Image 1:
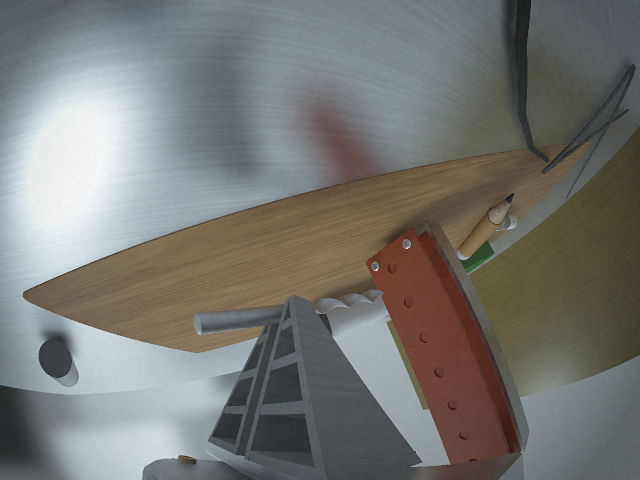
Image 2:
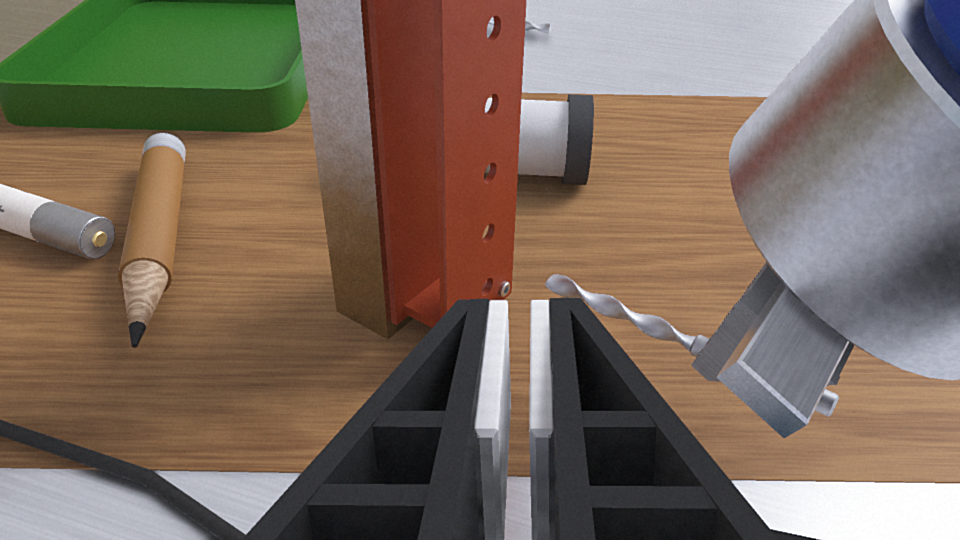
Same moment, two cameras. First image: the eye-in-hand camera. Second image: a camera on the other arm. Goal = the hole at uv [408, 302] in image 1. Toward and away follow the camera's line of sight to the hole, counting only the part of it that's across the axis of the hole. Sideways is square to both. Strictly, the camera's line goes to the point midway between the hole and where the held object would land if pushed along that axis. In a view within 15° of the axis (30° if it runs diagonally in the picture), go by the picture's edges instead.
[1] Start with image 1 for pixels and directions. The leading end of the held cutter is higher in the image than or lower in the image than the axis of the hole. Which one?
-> Higher
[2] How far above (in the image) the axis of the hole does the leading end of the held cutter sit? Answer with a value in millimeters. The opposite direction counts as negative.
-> +6.8
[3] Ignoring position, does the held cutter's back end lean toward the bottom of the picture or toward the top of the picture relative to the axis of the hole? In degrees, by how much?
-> 0.0 degrees
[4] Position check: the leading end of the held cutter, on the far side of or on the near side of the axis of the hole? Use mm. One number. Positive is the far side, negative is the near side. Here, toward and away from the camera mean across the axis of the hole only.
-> +2.0
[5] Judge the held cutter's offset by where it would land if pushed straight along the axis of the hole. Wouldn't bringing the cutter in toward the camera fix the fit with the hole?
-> Yes
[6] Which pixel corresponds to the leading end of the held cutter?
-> (378, 294)
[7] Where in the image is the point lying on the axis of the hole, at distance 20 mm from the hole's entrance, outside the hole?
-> (386, 309)
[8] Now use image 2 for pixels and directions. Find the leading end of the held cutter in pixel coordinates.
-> (550, 280)
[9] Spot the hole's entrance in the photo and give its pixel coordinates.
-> (488, 233)
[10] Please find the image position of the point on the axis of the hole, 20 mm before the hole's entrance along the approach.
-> (552, 260)
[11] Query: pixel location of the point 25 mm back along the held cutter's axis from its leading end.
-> (636, 318)
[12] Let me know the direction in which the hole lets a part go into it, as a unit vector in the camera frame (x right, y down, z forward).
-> [-0.81, -0.37, 0.46]
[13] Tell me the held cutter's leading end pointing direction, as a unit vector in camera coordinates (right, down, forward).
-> [-0.81, -0.37, 0.46]
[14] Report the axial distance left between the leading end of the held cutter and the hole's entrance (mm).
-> 19.5 mm
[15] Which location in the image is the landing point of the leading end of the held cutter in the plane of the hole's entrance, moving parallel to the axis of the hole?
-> (489, 253)
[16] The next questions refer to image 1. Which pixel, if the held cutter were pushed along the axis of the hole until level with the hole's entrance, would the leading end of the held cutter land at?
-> (401, 289)
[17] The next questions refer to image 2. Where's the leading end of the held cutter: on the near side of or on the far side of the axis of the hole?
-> Far side
